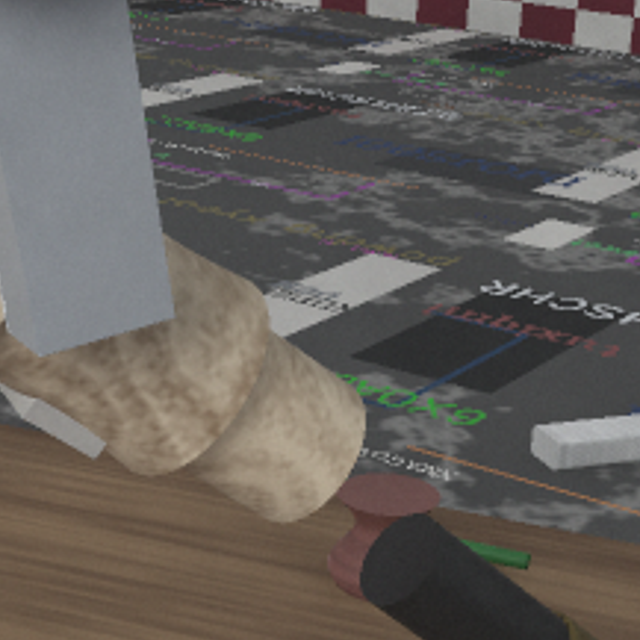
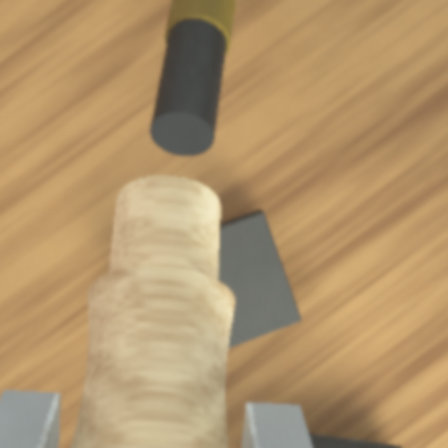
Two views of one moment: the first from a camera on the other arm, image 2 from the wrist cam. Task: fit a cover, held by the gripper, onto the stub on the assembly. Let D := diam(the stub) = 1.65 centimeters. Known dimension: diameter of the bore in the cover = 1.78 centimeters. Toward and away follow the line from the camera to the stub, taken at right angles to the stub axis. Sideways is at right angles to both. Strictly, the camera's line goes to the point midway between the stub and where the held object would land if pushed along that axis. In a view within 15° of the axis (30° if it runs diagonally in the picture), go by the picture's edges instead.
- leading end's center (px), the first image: (307, 451)
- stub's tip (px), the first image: (399, 559)
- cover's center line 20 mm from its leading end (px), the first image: (211, 389)
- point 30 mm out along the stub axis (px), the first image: (267, 461)
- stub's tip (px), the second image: (182, 135)
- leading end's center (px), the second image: (168, 203)
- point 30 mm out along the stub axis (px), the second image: (166, 232)
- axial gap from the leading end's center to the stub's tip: 25 mm
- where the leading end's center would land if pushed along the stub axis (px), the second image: (182, 122)
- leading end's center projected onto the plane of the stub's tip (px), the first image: (415, 534)
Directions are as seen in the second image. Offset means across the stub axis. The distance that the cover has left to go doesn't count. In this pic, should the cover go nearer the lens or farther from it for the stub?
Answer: Farther
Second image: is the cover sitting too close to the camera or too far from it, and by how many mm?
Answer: too close to the camera, 5 mm
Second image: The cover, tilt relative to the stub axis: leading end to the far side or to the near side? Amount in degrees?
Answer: near side, 3.5°
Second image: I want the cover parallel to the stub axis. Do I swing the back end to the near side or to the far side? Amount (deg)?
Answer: near side, 3.5°
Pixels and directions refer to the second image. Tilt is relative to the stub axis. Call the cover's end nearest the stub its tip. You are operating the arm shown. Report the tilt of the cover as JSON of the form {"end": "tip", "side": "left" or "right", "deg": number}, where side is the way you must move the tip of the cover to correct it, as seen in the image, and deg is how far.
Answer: {"end": "tip", "side": "right", "deg": 4.4}
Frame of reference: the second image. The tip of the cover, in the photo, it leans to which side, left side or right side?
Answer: left
